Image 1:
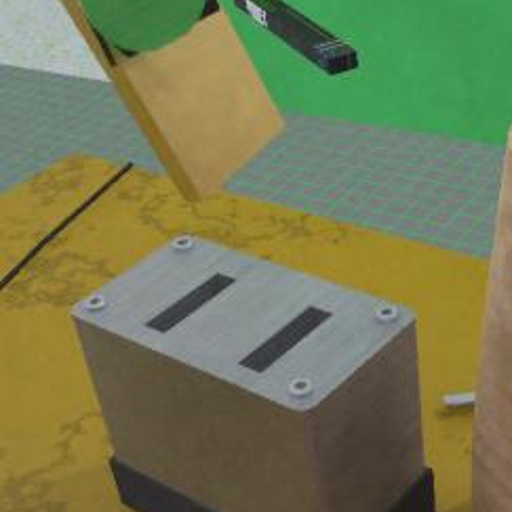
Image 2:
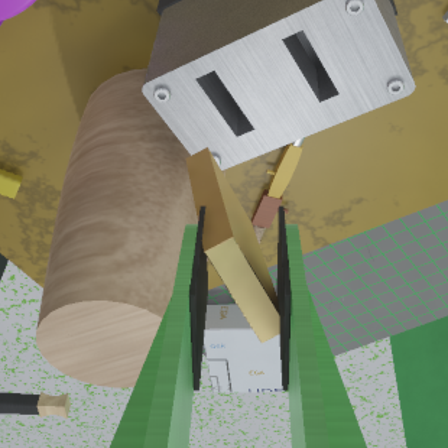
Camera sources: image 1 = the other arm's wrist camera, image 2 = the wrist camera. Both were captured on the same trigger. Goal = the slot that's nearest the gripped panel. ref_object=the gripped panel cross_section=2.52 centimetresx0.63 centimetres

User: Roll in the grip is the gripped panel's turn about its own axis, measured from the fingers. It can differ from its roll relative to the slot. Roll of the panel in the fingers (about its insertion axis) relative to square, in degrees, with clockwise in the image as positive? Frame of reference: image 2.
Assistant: -26°
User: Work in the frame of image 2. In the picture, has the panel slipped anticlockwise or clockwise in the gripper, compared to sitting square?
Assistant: anticlockwise
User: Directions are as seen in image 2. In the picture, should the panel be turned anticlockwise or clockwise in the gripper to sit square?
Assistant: clockwise
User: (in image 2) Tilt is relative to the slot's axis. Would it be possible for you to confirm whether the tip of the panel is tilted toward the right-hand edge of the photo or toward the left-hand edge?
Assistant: It is tilted toward the left-hand edge.
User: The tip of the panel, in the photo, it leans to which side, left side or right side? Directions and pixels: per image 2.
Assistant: left
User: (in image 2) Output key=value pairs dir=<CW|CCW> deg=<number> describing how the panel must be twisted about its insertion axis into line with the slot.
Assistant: dir=CCW deg=4
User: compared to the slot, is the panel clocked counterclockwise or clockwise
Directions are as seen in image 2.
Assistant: clockwise
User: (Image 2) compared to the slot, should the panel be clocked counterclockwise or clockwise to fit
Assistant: counterclockwise
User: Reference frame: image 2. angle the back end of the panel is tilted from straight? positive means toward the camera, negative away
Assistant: +19°
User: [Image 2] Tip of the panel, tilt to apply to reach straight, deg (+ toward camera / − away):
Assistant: 19°
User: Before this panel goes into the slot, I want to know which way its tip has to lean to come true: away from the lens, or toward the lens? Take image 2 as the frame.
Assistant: Toward the lens
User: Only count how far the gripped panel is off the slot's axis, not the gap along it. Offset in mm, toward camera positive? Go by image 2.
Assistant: 4 mm
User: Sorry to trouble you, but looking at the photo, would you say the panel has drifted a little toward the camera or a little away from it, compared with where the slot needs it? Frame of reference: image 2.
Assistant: toward
